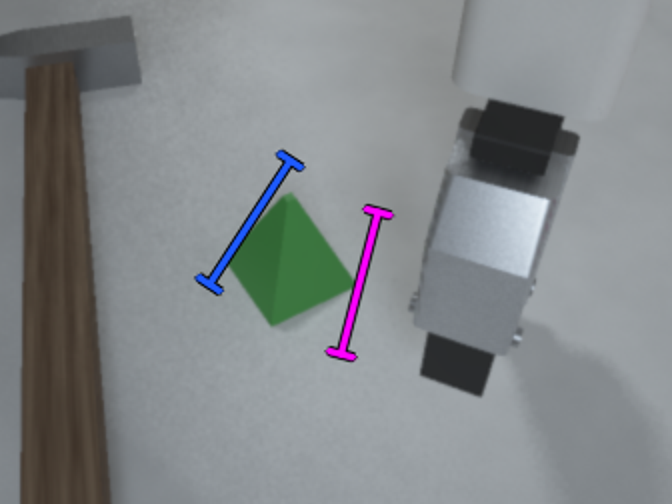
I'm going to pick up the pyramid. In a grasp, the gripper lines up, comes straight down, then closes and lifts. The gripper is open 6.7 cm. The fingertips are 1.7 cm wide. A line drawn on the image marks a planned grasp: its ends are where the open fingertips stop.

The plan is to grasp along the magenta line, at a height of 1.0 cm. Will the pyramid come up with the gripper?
No
